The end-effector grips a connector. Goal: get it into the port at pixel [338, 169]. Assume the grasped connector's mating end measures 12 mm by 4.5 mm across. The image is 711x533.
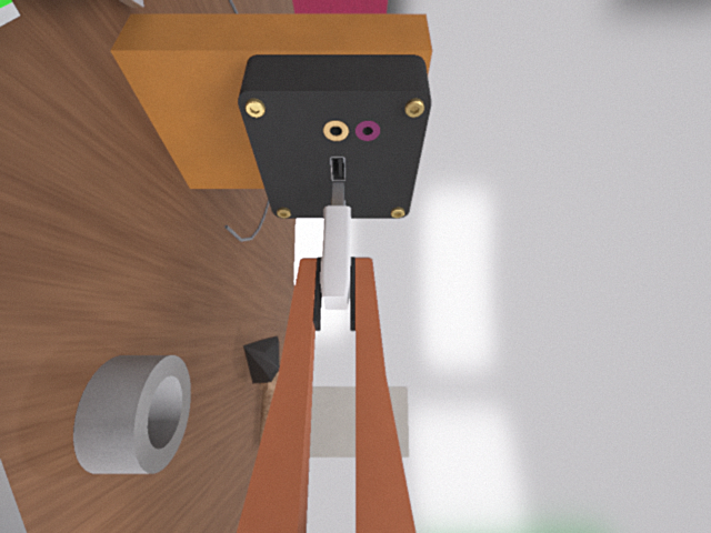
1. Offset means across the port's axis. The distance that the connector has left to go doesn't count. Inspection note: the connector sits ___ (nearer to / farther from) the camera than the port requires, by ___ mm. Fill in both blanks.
Farther from, 6.9 mm
